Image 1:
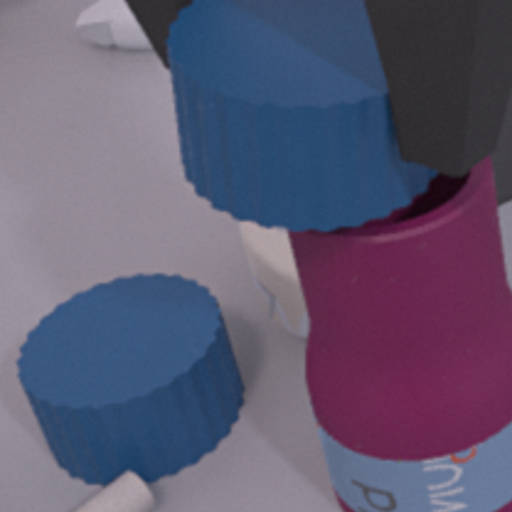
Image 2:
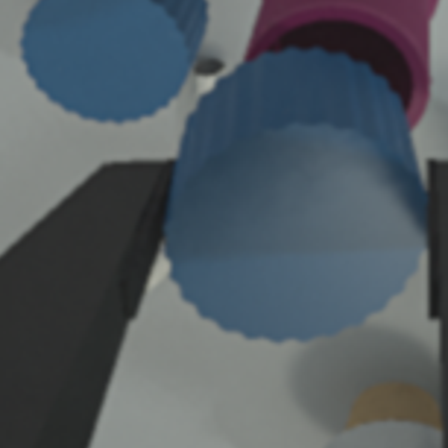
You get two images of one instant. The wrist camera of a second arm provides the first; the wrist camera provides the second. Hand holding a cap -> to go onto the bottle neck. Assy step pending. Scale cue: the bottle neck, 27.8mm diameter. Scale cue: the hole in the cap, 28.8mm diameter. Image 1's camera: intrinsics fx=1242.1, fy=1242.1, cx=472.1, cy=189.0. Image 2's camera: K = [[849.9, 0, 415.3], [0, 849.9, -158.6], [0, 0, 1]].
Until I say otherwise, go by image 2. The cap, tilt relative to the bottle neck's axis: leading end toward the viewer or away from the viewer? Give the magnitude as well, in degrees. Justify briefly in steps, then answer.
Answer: If it were straight, the cap would be seen about 41° from end-on
It's seen about 36° from end-on
Its back end leans 41 - 36 = 5° toward the viewer, so its leading end points away from the viewer
=> Away, 5°
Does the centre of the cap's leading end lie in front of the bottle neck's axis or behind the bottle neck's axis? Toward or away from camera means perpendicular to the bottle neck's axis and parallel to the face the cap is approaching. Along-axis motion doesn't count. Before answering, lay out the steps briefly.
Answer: Image 2: leading end at [296, 149], bottle neck at [335, 86]
Image 1: leading end at [312, 151], bottle neck at [384, 174]
Let g be the gap along the axis, d the offset away from image 2's camera, and s the offset to the right in image 2
s ≈ -3.9 mm
In image 2 it looks 9.2 mm out along the axis: 0.6 g + 0.8 d + 0.02 s = 9.2
In image 1 it looks 4.6 mm out along the axis: 0.84 g - 0.27 d - 0.46 s = 4.6
Solving: g = 5.7 mm, d = 7.3 mm
=> Behind
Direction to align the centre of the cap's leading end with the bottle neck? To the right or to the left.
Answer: Right
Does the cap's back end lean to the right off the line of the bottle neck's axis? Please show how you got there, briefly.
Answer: Leading end at [296, 149]
10 mm back along its center line: [298, 198]
If it were straight, that would be at [286, 203]
The difference has a component of 11.0 px to the right
At about 7.72 px/mm, that's 11.0 / 7.72 = 1.4 mm
Its back end leans asin(1.4 / 10) = 8° that way, so its leading end points to the left
=> Yes
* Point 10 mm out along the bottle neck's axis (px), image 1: [371, 108]
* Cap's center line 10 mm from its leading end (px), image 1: [309, 83]
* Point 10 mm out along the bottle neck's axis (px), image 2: [328, 132]
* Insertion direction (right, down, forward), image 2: [0.00, -0.35, 0.94]
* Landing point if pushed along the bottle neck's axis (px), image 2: [302, 123]
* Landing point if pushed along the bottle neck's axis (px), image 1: [321, 188]
